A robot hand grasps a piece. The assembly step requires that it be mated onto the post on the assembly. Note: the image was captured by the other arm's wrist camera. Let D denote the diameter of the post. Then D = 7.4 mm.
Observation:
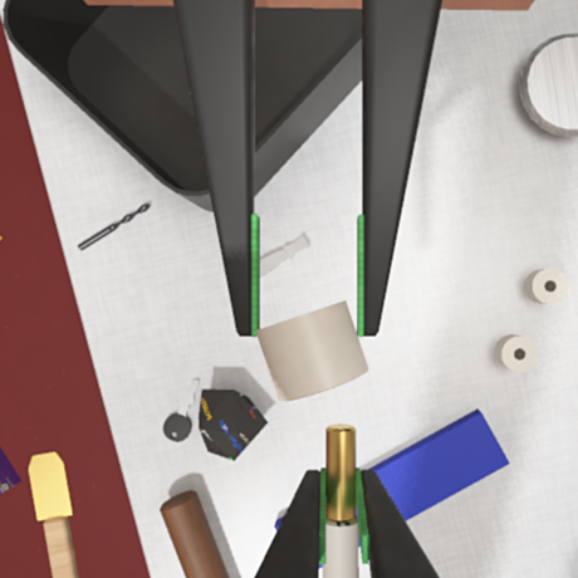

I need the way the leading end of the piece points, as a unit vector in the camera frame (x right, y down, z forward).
[0.32, 0.95, -0.01]
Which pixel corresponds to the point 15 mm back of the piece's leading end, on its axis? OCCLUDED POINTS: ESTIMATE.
[305, 327]
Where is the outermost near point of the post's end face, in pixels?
[341, 428]
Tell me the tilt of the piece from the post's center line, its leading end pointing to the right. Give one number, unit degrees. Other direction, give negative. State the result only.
18.7
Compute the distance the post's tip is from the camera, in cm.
14.5 cm
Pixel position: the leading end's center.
[324, 384]
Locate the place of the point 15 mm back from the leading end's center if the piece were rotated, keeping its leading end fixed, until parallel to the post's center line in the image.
[324, 324]
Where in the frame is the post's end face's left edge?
[328, 426]
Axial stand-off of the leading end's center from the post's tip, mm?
9.8 mm
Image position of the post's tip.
[340, 426]
